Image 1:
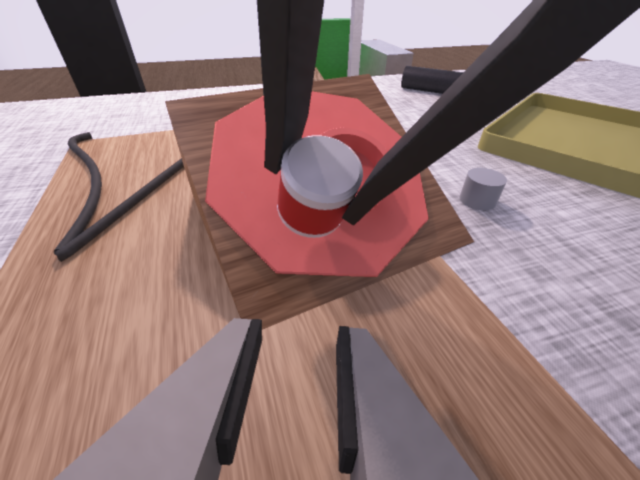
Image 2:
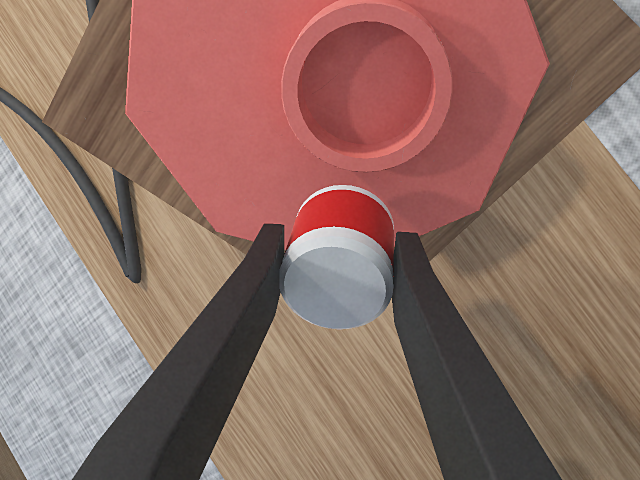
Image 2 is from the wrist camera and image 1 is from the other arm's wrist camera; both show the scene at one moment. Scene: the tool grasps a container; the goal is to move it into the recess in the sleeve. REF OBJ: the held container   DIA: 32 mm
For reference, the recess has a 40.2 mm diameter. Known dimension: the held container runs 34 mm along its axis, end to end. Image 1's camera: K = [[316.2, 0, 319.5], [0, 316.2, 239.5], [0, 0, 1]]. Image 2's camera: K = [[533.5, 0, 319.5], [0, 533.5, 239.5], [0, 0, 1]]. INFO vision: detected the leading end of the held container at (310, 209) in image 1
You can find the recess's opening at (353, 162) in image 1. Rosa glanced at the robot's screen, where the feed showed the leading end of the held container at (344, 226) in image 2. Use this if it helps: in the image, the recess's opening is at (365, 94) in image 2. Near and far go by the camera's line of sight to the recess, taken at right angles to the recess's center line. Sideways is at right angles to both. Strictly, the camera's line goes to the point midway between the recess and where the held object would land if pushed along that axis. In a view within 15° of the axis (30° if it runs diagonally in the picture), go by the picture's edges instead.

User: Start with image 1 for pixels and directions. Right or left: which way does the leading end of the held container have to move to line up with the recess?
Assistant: Right
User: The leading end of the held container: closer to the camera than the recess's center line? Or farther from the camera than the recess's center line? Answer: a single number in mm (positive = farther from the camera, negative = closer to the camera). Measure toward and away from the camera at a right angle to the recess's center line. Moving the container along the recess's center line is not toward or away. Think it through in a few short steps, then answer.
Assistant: Image 1: leading end at (310, 209), recess at (353, 162)
Image 2: leading end at (344, 226), recess at (365, 94)
Let g be the gap along the axis, d the offset away from image 1's camera, and s the offset to the right in image 1
s ≈ -9.9 mm
In image 1 it looks -28.2 mm out along the axis: 0.67 g + 0.74 d + 0.03 s = -28.2
In image 2 it looks 41.8 mm out along the axis: 0.28 g - 0.95 d - 0.11 s = 41.8
Solving: g = 4.3 mm, d = -41.6 mm
So: -41.6
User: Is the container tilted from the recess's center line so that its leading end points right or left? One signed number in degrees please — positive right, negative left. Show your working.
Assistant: Leading end at (310, 209)
30 mm back along its center line: (322, 171)
If it were straight, that would be at (325, 172)
The difference has a component of 3.1 px left
At about 2.55 px/mm, that's 3.1 / 2.55 = 1.2 mm
Its tail end leans asin(1.2 / 30) = 2° that way, so its leading end points right
So: 2
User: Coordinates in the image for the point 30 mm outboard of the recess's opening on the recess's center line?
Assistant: (373, 123)
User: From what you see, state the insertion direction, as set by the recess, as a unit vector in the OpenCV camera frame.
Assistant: [-0.22, 0.40, 0.89]
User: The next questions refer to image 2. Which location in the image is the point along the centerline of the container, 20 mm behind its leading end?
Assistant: (339, 260)
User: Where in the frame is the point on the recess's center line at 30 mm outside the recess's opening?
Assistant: (364, 129)
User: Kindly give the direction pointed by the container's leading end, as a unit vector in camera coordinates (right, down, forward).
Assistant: [0.12, -0.53, 0.84]
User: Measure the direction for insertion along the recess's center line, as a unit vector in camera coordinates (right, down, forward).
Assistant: [0.08, -0.52, 0.85]
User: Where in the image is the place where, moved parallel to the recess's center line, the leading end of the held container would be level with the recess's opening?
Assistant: (345, 219)
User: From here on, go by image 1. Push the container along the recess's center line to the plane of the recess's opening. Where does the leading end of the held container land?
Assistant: (308, 213)
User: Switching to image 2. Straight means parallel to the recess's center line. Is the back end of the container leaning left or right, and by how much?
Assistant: Left, 2°
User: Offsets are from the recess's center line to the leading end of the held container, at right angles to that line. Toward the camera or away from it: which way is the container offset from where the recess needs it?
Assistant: Away
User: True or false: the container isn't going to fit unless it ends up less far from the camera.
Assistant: True
